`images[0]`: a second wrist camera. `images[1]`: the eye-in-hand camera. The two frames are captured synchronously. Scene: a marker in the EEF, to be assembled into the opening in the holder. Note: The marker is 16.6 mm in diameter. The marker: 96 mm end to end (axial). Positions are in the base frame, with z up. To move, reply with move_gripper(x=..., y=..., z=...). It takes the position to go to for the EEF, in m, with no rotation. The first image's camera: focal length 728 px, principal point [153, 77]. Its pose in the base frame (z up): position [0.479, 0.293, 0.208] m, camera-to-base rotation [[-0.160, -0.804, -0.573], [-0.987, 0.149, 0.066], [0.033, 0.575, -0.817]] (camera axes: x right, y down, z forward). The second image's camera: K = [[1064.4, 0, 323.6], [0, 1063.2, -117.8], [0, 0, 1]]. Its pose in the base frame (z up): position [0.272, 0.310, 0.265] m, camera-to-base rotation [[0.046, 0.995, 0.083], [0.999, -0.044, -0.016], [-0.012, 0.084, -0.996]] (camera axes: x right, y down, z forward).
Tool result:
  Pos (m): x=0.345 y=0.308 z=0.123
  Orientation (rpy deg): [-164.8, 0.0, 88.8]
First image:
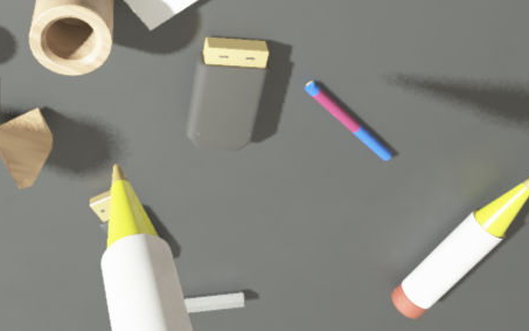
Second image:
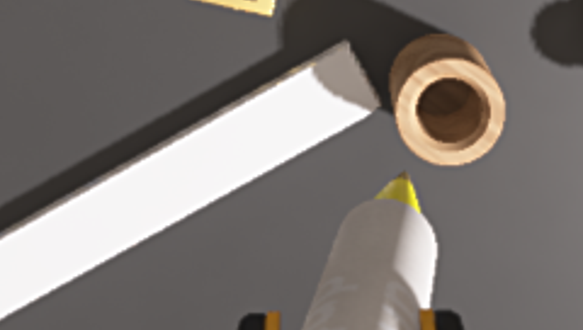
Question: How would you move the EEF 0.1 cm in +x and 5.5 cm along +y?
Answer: move_gripper(x=0.346, y=0.363, z=0.123)
